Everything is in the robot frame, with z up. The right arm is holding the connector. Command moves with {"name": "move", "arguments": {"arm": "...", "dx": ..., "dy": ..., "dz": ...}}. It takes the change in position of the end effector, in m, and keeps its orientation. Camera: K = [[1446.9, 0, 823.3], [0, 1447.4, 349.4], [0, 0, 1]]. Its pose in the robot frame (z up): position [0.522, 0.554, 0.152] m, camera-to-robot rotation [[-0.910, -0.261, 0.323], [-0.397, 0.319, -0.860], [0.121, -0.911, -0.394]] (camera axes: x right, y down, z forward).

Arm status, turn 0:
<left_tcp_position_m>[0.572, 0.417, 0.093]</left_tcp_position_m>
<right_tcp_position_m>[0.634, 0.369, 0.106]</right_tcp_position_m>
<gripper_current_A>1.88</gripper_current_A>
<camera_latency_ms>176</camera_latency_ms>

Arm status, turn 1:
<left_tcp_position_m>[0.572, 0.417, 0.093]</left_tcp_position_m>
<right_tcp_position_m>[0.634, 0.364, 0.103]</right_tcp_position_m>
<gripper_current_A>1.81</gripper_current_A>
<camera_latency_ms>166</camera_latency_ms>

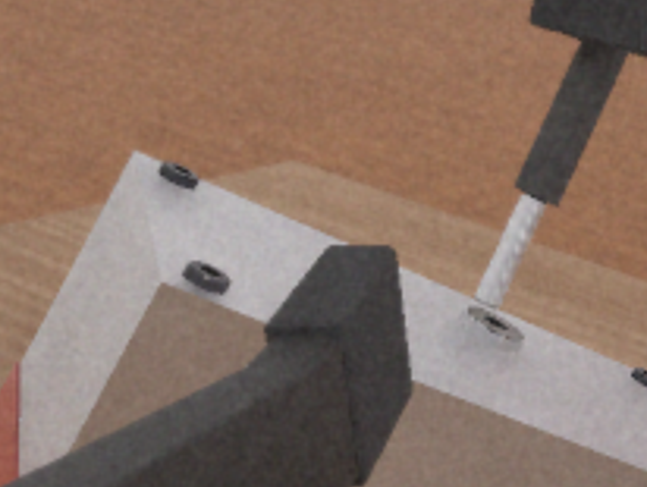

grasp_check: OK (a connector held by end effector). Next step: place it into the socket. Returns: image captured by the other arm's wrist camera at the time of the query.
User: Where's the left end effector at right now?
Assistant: [0.572, 0.417, 0.093]
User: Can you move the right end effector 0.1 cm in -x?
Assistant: {"name": "move", "arguments": {"arm": "right", "dx": -0.001, "dy": 0.000, "dz": 0.000}}
